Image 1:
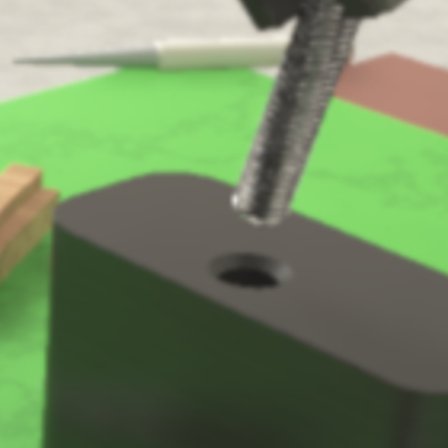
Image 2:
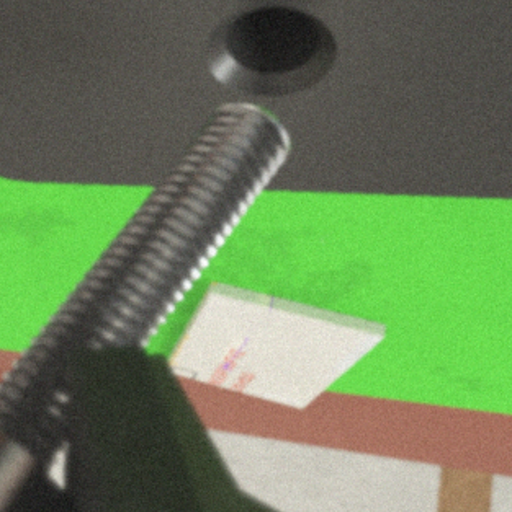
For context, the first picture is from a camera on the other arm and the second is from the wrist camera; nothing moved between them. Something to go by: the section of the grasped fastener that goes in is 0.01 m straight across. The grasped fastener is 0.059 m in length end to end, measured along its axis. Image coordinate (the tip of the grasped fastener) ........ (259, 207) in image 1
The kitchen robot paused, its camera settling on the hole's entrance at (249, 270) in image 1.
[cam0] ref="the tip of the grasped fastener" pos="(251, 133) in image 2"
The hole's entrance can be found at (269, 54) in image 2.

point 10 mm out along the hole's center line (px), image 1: (255, 216)
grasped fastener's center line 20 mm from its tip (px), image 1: (293, 116)
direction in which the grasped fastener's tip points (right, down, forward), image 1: [-0.23, 0.70, 0.67]
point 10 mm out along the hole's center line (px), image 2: (255, 118)
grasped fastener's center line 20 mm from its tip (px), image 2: (156, 254)
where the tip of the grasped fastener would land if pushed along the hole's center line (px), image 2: (267, 58)
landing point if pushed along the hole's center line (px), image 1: (253, 269)
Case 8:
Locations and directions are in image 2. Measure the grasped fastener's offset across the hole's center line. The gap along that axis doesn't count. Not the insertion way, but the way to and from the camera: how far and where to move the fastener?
0.7 mm closer to the camera
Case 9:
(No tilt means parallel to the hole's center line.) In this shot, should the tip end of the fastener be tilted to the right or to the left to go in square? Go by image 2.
It should be tilted to the left.
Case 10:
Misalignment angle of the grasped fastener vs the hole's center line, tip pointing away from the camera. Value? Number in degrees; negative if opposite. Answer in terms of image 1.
17
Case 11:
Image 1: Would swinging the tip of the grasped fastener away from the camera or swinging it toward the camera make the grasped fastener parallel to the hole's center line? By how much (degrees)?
17° toward
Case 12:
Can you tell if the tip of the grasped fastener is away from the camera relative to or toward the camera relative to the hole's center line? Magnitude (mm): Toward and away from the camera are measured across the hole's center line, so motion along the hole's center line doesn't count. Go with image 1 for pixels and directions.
0.4 mm away
